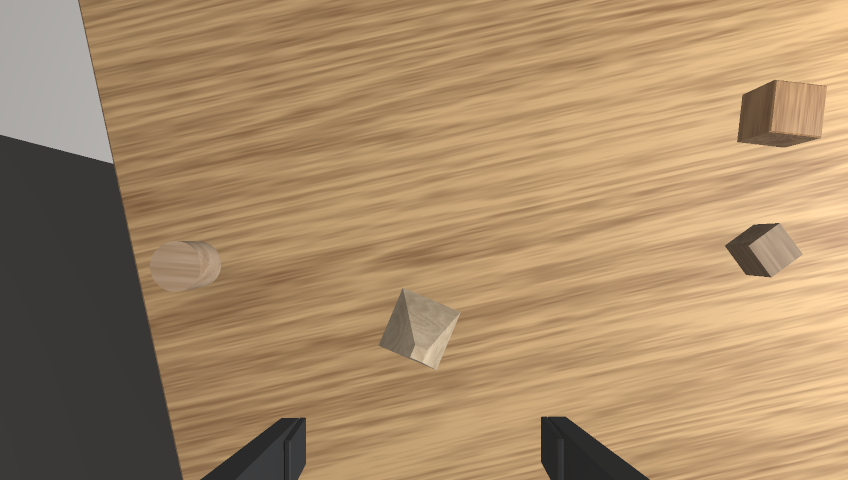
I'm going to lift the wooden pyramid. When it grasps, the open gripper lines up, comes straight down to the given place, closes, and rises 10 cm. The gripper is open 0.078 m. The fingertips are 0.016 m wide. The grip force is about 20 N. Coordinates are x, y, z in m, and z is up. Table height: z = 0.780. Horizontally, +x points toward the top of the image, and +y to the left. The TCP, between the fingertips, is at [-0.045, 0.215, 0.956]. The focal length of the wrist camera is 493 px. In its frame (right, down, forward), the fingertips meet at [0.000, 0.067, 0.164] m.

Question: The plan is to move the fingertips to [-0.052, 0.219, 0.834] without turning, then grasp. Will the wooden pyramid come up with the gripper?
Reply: No

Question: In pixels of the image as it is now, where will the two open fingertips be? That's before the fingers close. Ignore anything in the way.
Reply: [348, 369] and [483, 368]

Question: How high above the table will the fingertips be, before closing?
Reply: 0.054 m

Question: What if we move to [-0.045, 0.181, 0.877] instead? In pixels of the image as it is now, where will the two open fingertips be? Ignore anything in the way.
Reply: [411, 376] and [569, 375]

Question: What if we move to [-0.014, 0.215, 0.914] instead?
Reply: [330, 326] and [516, 325]

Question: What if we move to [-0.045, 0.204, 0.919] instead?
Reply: [355, 404] and [546, 403]

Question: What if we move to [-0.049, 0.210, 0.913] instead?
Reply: [340, 410] and [526, 409]

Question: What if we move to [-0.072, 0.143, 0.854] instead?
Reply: [484, 415] and [628, 414]
